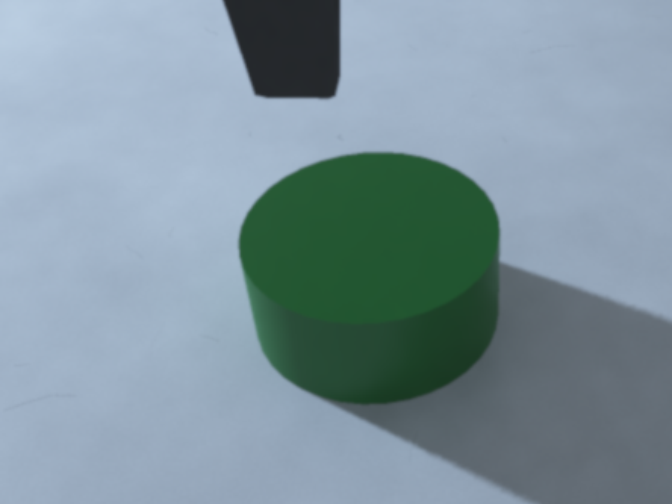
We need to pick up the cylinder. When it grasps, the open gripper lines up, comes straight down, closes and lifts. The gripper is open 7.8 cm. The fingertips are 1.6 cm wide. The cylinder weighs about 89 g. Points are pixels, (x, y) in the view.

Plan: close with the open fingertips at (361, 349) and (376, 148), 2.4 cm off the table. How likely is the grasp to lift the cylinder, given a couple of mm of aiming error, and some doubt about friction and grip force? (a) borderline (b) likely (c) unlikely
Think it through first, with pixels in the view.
Way in: clear.
The fingers overlap it by 0.5 cm from their tips.
Width at the pads: 6.5 cm
Once gripped, the pads press on it head-on.
Weight: about 89 g
Center of mass: (373, 272), 0.1 cm horizontally from the middle of where it's gripped
The pads can hold that.
Answer: b
